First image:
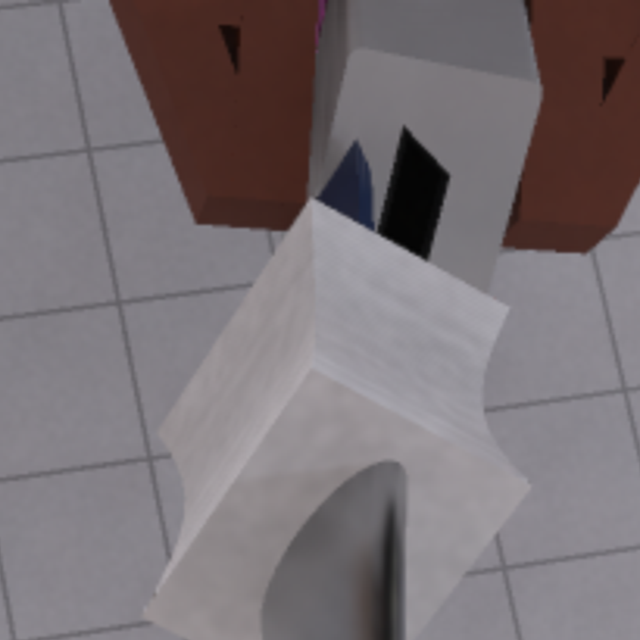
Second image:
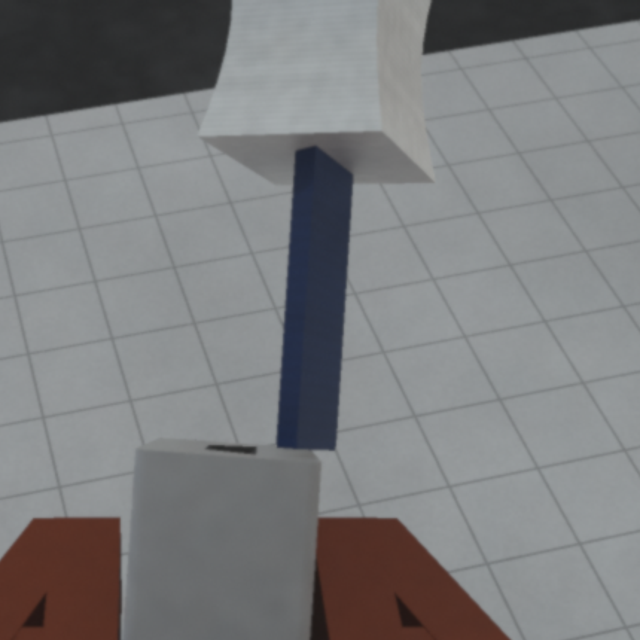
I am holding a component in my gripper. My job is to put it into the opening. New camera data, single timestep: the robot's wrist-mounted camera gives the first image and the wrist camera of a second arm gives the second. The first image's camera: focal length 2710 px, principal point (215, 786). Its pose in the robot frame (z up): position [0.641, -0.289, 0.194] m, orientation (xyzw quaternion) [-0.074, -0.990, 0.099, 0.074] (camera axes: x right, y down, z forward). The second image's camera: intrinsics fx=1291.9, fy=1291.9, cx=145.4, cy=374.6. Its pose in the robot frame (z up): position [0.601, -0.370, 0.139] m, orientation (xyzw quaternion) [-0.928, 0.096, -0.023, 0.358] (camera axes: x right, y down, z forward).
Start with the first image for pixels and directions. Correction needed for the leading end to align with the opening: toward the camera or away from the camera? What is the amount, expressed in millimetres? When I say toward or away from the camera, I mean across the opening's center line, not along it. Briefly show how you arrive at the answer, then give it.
The first image: leading end at (327, 207), opening at (407, 228)
The second image: leading end at (304, 449), opening at (231, 448)
Let g be the gap along the axis, d the offset away from the first image's camera, and s the offset to the right in the first image
s ≈ -3.2 mm
In the first image it looks -1.2 mm out along the axis: 0.41 g + 0.91 d + 0.03 s = -1.2
In the second image it looks 0.2 mm out along the axis: 1.0 g + 0.04 d - 0.01 s = 0.2
Solving: g = 0.2 mm, d = -1.3 mm
=> 1.3 mm away

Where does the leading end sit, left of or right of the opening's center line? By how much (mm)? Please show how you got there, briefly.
Leading end at (327, 207), opening at (407, 228)
Gap along the axis ≈ 0.2 mm
Pushed straight in, it lands at (327, 205)
Its miss has a component of 77.8 px left
Scale that way ≈ 23.96 px/mm
Offset = 77.8 / 23.96 = 3.2 mm
=> 3.2 mm left

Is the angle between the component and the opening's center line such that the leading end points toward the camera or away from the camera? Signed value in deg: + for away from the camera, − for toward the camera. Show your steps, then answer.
If it were straight, the component would be seen about 24° from end-on
It's seen about 26° from end-on
Its rear end leans 26 - 24 = 2° away from the camera, so its leading end points toward the camera
=> -2

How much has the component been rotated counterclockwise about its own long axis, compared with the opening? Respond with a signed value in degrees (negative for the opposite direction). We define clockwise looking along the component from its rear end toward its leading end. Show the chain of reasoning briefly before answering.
Across its leading end, its midline runs from (314, 200) to (341, 214)
Matched to the opening, that would run from (312, 204) to (343, 210)
So it's rolled about 19° clockwise
=> -19

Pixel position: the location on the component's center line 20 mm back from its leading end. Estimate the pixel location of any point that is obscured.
(331, 453)

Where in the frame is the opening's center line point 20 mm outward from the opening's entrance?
(426, 461)

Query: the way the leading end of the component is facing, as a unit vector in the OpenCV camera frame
[0.03, -0.61, 0.79]

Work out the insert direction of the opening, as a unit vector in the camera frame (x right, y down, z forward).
[0.02, -0.59, 0.81]

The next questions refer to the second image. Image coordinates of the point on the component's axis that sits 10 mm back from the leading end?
(317, 242)

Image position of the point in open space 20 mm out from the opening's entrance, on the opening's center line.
(259, 38)

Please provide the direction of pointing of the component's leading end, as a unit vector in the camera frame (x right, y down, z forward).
[-0.07, 1.00, -0.04]

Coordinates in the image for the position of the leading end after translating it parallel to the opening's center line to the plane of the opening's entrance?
(303, 454)

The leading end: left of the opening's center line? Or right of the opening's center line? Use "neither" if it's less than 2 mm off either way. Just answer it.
Right

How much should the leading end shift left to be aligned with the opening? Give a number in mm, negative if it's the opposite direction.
3.5

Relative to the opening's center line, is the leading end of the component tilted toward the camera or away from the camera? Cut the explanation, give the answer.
Toward

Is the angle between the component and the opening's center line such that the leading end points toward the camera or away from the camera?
Toward
